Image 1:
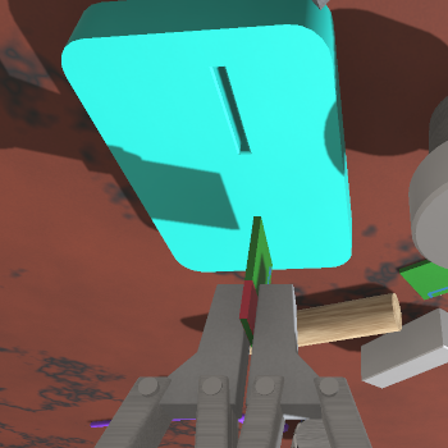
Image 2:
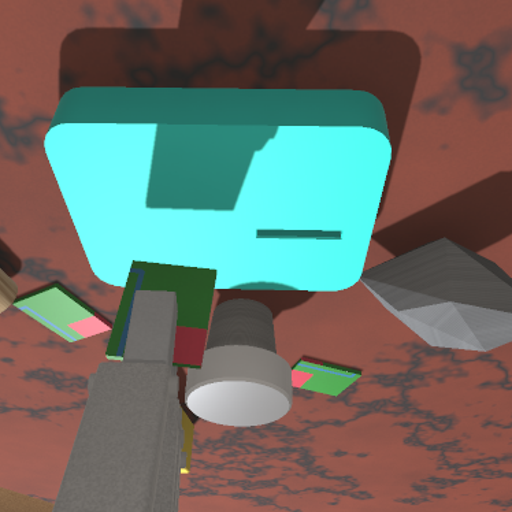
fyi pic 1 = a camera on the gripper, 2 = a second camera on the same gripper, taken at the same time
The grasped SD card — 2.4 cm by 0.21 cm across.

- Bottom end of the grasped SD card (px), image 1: (263, 241)
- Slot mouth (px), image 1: (232, 114)
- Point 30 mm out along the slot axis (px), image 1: (214, 202)
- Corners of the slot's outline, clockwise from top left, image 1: (212, 68), (223, 67), (249, 152), (239, 153)
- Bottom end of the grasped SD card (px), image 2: (175, 266)
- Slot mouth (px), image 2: (299, 234)
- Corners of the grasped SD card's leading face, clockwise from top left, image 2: (132, 259), (217, 269), (216, 273), (133, 264)
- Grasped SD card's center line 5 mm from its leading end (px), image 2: (172, 280)
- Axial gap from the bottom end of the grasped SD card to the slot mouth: 1.2 cm
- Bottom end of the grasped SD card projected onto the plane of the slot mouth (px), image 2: (179, 235)
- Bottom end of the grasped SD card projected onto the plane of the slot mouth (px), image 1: (267, 211)
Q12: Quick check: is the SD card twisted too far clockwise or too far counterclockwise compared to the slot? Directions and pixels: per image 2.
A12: clockwise
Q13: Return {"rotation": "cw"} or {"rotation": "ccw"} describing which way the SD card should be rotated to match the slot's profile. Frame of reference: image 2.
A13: {"rotation": "ccw"}
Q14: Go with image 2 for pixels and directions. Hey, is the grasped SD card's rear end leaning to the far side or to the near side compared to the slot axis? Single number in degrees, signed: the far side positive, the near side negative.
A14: -1
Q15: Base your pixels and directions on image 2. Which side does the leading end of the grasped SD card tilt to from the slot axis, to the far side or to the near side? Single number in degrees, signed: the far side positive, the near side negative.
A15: 1
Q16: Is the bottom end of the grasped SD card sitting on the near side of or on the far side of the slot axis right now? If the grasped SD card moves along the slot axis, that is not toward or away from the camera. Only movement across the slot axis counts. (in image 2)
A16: Far side
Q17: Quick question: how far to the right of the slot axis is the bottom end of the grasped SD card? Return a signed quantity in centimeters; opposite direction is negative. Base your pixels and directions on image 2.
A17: -3.5
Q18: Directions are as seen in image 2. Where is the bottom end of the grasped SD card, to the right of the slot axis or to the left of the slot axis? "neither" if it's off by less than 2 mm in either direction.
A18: Left
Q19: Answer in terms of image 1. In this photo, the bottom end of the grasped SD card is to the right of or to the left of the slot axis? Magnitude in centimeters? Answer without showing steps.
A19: Right, 1.4 cm
